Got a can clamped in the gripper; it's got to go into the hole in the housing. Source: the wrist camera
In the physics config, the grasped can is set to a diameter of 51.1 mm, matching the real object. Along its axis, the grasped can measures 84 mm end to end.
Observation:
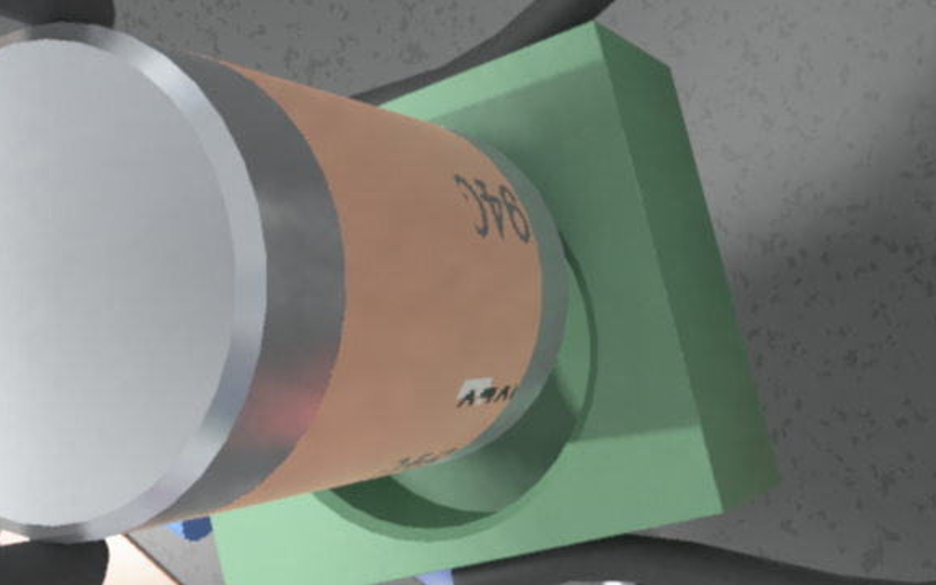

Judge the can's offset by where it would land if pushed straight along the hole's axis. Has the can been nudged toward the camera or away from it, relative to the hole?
Toward it
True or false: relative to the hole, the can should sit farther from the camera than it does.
True
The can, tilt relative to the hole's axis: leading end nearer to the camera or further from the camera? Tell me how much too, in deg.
0°
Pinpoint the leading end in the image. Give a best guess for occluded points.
x=412, y=295
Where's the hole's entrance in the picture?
x=413, y=351
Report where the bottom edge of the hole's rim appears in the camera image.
x=412, y=529
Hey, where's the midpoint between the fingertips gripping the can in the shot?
x=92, y=286
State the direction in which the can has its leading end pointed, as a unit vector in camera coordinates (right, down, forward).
[0.48, -0.03, 0.88]
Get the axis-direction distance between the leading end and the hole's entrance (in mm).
2 mm
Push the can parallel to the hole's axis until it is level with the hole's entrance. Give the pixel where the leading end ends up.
x=418, y=296
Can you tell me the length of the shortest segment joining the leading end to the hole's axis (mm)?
9 mm
